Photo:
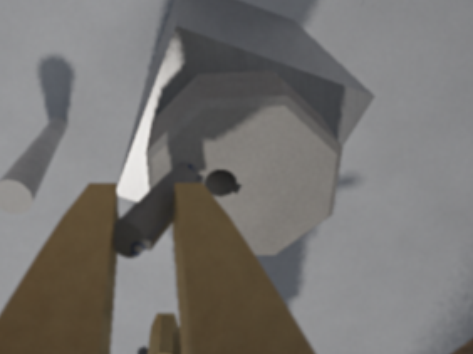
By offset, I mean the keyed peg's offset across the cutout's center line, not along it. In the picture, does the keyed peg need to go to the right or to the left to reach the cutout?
It needs to go to the right.
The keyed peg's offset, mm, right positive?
-9.2 mm
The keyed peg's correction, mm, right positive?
9.2 mm
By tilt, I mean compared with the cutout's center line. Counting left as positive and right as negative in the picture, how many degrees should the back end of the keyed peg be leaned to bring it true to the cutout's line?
-16.2°
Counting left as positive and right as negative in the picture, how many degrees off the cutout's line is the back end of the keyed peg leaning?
16.2°
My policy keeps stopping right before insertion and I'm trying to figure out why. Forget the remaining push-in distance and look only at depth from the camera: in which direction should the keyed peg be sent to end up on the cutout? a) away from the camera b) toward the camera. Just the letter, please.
a
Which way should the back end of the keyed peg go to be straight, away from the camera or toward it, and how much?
Away from the camera, 13.2 degrees.
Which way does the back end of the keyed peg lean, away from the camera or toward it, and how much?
Toward the camera, 13.2 degrees.
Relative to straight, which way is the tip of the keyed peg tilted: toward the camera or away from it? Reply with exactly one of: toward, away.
away
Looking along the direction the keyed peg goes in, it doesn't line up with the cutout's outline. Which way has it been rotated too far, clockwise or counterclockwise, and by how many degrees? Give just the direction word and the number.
counterclockwise 18.0
